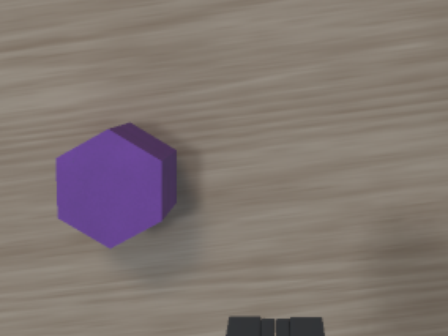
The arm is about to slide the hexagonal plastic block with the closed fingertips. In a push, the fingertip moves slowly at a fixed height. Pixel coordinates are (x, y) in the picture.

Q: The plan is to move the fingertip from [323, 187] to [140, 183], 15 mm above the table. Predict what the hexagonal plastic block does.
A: It slides along with almost no turn.
